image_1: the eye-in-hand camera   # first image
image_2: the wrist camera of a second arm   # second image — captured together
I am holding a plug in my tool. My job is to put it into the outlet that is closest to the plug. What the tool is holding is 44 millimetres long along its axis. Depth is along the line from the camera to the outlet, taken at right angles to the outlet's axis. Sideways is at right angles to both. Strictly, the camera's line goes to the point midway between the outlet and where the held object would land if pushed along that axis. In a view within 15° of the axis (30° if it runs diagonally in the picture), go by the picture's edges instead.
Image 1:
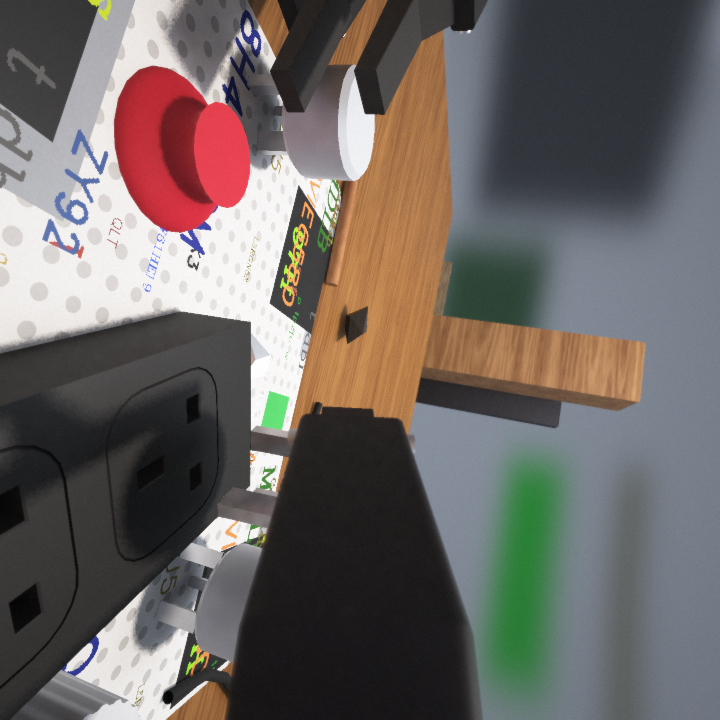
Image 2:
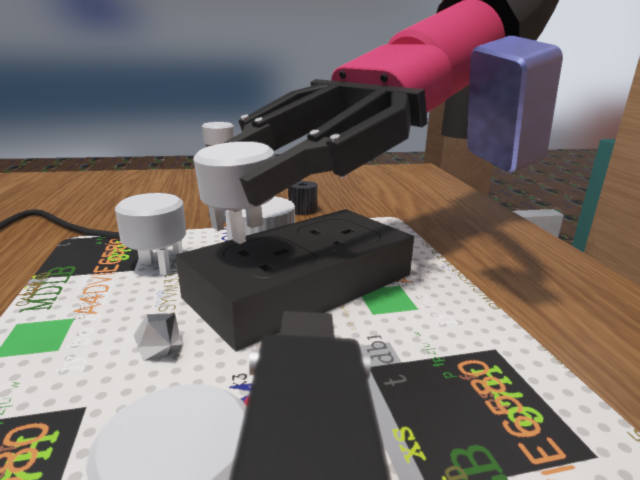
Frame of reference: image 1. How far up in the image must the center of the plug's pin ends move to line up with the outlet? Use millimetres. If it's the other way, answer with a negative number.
2.5
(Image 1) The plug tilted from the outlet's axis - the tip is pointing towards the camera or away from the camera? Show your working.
If it were straight, the plug would be seen about 63° from end-on
It's seen about 67° from end-on
Its back end leans 67 - 63 = 4° away from the camera, so its tip points towards the camera
Answer: towards
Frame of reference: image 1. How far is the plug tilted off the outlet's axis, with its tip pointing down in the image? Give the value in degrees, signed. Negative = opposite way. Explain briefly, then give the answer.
Tip at [237, 486]
10 mm back along its center line: [269, 492]
If it were straight, that would be at [268, 494]
The difference has a component of 1.6 px up in the image
At about 3.72 px/mm, that's 1.6 / 3.72 = 0.4 mm
Its back end leans asin(0.4 / 10) = 2° that way, so its tip points down in the image
Answer: 2
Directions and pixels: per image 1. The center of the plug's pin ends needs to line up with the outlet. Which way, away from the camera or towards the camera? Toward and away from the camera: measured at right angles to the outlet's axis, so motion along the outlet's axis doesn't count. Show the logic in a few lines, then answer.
Image 1: tip at [237, 486], outlet at [172, 459]
Image 2: tip at [243, 229], outlet at [269, 255]
Let g be the gap along the axis, d the offset away from image 1's camera, and s the offset downward in image 1
s ≈ 2.5 mm
In image 1 it looks 19.2 mm out along the axis: 0.82 g + 0.57 d - 0.01 s = 19.2
In image 2 it looks -13.3 mm across the axis (right is positive): -1.0 d + 0.07 s = -13.3
Solving: g = 14.1 mm, d = 13.5 mm
Answer: towards
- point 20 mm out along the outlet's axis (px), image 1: [237, 475]
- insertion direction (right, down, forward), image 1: [-0.95, -0.16, 0.27]
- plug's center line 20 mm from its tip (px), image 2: [239, 194]
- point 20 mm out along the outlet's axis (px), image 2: [268, 221]
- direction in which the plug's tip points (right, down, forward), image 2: [0.04, 0.90, 0.43]
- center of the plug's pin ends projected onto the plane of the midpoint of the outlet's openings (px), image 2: [245, 253]
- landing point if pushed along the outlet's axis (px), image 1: [196, 475]
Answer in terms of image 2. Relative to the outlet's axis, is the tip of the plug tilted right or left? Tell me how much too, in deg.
4 deg right
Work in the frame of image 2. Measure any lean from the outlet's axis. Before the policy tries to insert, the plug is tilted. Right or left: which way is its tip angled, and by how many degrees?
Right, 4 degrees
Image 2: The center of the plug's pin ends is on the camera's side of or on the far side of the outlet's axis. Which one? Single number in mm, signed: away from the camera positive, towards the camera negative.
3.9
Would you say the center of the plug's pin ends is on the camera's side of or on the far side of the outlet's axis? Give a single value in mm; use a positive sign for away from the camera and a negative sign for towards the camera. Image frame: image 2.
3.9
